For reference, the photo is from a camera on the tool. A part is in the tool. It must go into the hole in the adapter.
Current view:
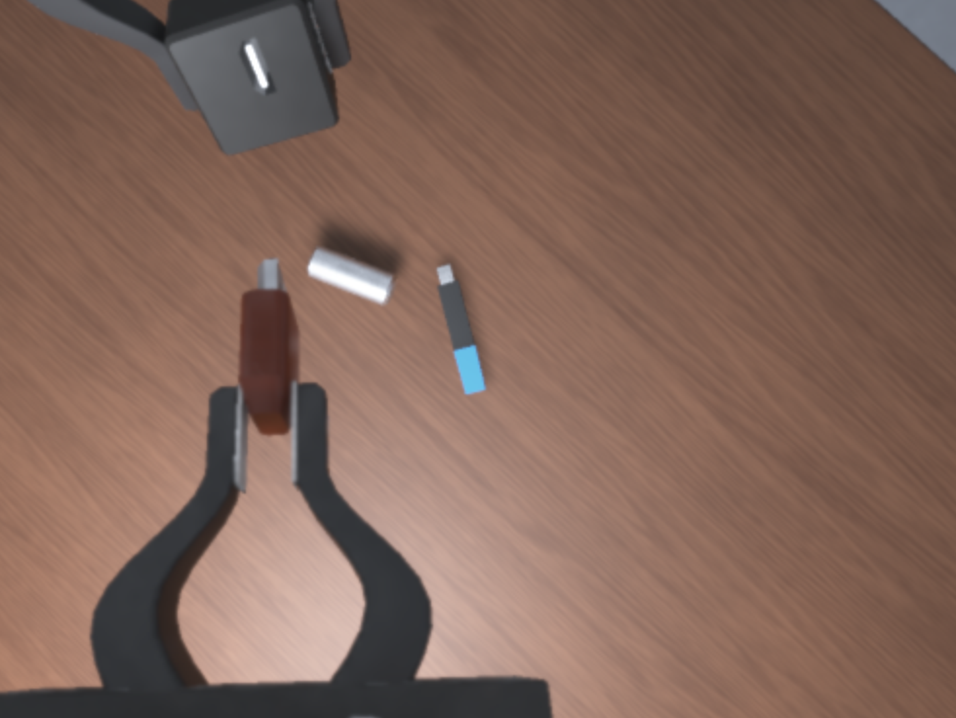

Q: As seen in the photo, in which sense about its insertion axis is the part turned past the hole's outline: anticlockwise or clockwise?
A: clockwise
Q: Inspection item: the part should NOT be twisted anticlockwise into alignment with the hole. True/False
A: False
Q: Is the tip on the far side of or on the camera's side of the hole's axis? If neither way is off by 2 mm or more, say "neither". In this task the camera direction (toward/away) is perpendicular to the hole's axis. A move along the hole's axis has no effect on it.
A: far side
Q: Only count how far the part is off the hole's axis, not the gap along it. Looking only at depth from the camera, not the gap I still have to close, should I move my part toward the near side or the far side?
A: Toward the near side.
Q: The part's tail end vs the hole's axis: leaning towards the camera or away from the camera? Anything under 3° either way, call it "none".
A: away
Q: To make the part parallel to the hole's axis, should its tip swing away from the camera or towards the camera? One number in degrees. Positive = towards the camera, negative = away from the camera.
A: -5
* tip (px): [272, 277]
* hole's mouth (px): [256, 68]
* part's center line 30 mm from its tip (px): [270, 405]
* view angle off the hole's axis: 34°
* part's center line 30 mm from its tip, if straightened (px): [276, 399]
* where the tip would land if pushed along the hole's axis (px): [267, 95]
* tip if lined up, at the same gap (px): [260, 255]
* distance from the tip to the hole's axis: 8 mm
